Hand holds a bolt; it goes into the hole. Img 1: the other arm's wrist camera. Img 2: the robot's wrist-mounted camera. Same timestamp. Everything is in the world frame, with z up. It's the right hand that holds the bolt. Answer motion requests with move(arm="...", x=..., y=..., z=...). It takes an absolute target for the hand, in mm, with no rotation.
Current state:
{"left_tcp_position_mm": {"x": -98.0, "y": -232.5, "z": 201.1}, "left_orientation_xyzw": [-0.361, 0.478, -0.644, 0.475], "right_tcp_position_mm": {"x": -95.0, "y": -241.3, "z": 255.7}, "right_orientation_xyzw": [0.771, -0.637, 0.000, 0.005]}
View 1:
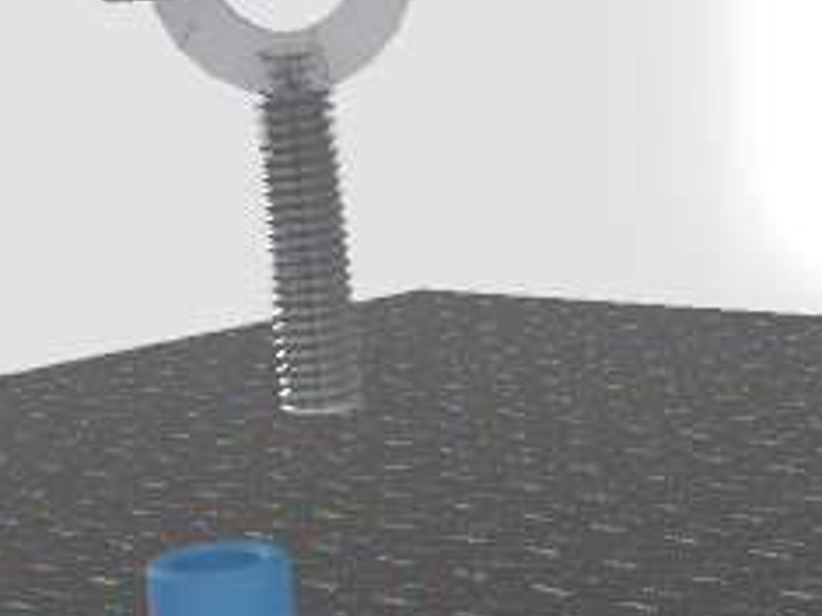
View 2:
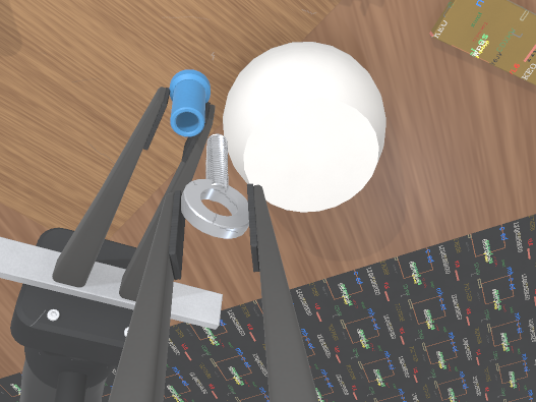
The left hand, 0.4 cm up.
move(arm="left", x=-98.0, y=-232.5, z=205.1)
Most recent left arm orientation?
[-0.361, 0.478, -0.644, 0.475]
